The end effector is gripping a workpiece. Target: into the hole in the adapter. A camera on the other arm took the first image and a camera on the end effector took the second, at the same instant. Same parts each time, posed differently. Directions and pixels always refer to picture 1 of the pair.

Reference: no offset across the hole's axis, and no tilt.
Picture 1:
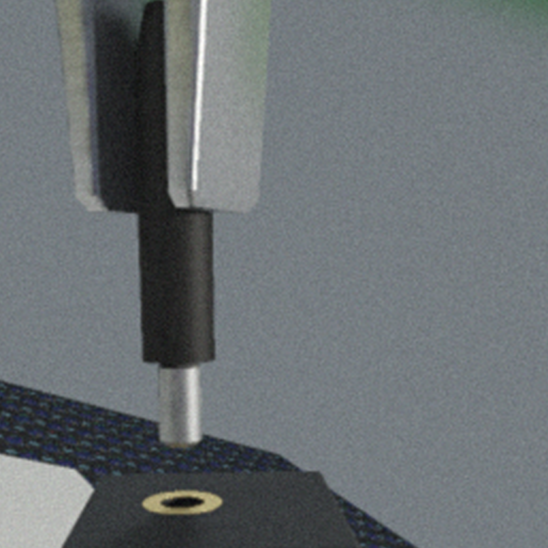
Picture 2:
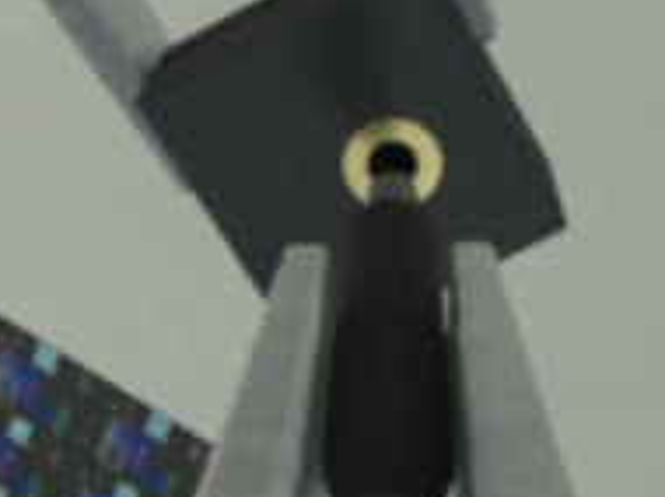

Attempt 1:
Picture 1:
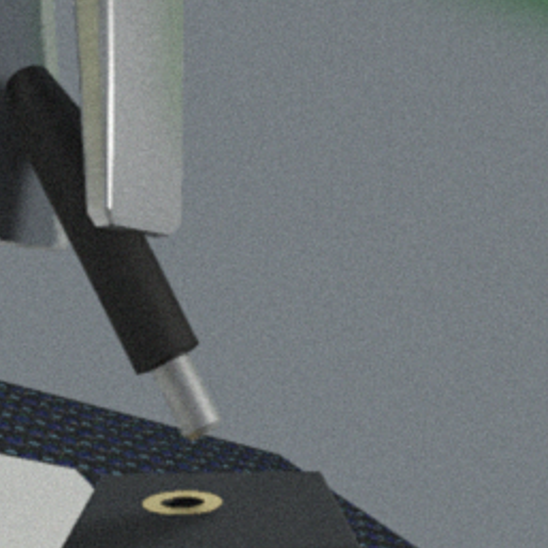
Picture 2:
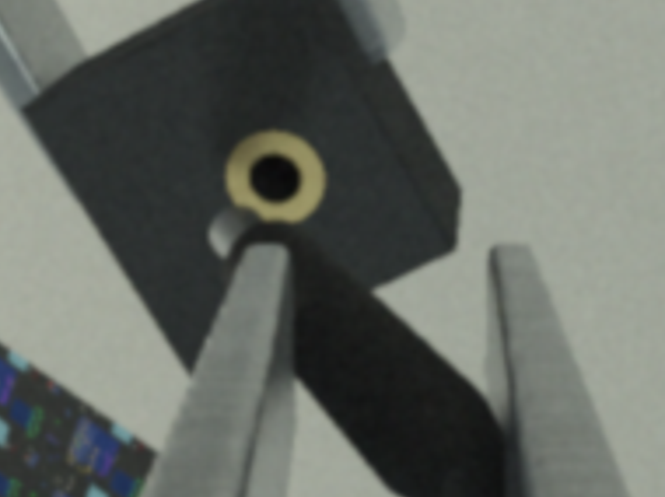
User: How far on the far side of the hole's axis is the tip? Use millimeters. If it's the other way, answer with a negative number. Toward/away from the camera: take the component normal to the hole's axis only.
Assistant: 0.5
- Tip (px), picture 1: (205,433)
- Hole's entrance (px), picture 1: (182,502)
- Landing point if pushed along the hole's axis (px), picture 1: (206,500)

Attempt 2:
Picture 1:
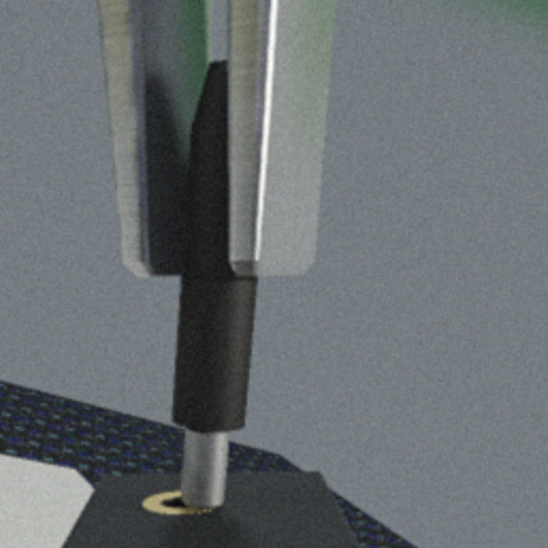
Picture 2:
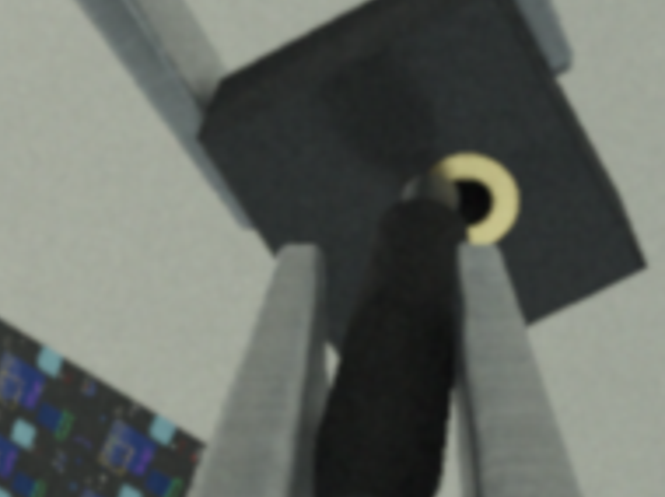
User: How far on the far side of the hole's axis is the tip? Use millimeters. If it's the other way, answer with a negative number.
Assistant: -2.7
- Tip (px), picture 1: (201,505)
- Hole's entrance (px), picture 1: (182,502)
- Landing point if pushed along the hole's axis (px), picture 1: (201,507)

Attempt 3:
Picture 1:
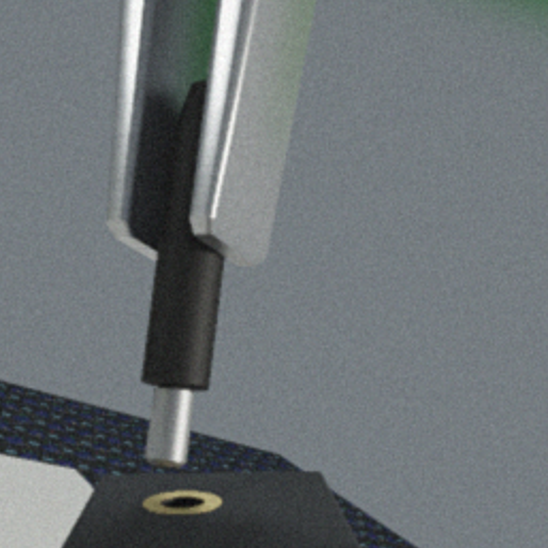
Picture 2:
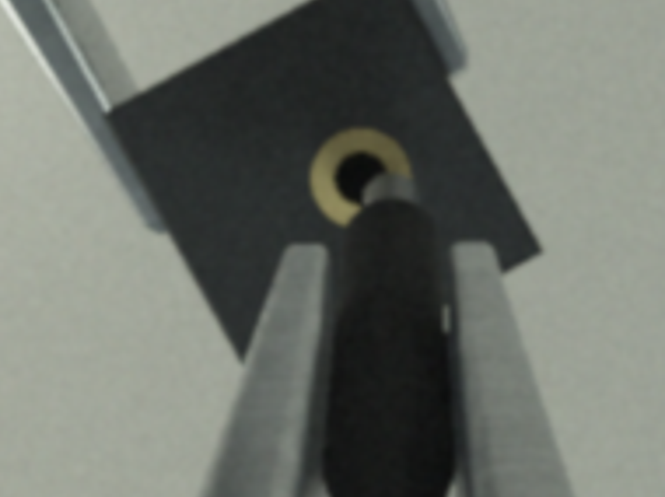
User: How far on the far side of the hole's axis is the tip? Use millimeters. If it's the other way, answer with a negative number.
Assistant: 2.8
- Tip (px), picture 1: (164,466)
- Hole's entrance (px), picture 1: (182,502)
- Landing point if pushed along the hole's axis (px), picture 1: (165,497)

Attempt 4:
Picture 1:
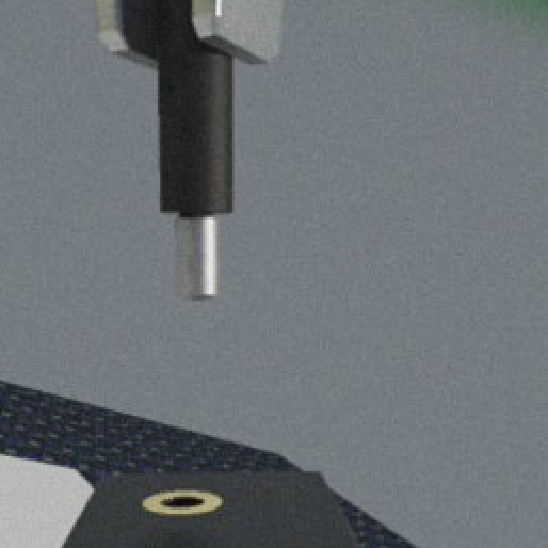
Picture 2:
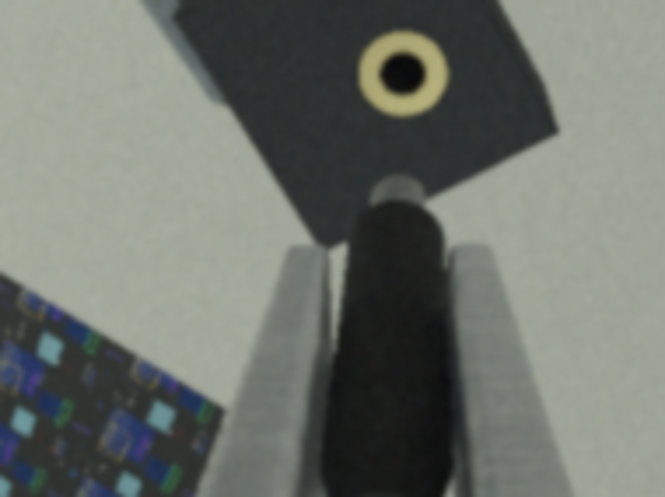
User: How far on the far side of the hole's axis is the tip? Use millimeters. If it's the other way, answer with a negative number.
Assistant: 3.4
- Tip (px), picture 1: (197,300)
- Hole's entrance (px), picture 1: (182,502)
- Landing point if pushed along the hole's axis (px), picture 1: (201,494)

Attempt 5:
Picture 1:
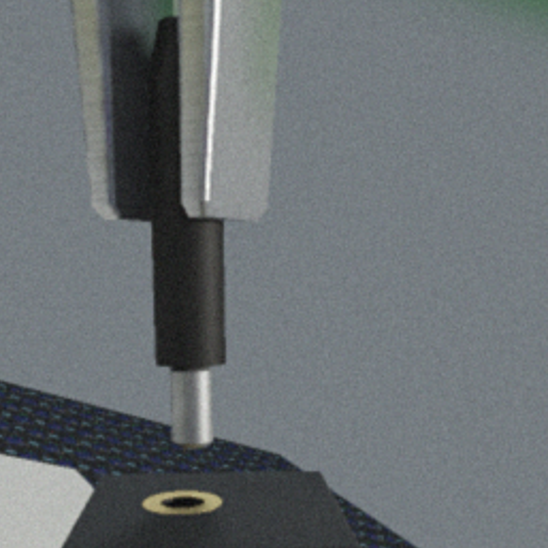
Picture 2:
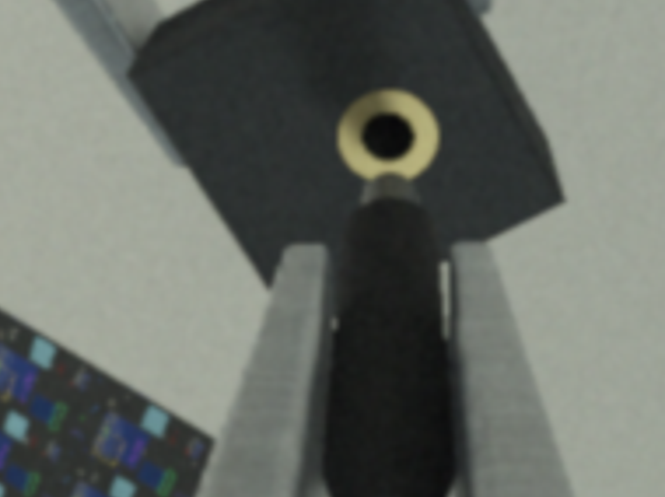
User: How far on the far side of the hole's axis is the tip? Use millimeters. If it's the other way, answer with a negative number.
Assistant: 3.0
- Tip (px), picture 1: (192,445)
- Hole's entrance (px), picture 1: (182,502)
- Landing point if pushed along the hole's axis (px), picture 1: (193,495)
